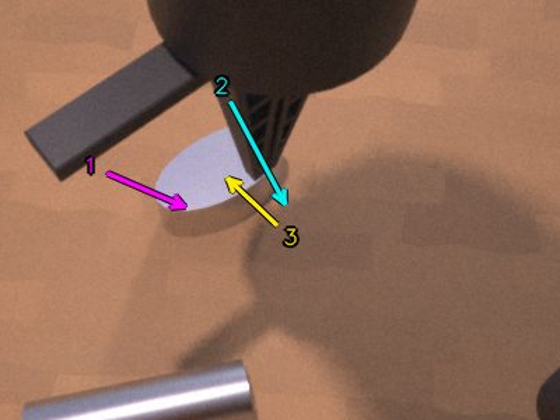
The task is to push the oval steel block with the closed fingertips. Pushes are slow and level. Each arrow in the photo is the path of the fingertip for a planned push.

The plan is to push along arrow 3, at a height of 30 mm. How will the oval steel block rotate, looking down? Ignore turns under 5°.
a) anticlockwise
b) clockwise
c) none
c
